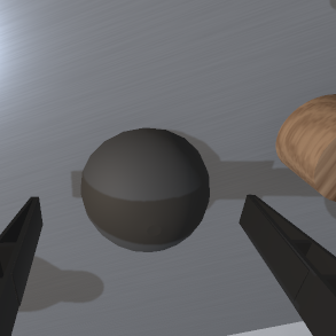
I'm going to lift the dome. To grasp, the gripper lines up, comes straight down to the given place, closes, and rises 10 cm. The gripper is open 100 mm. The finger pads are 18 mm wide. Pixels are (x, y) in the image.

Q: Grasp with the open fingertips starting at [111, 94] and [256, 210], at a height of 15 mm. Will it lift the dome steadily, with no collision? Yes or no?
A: No
